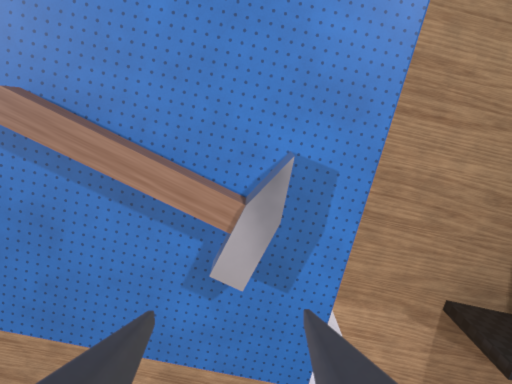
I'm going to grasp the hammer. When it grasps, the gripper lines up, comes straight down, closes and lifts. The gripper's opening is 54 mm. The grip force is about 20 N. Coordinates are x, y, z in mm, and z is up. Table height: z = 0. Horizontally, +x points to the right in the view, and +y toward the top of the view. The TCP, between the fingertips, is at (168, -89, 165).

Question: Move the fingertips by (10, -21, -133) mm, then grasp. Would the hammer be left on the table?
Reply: Yes

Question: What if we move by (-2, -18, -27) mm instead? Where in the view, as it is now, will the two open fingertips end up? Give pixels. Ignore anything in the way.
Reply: (169, 317) and (289, 316)

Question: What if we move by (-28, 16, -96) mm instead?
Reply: (150, 205) and (237, 204)
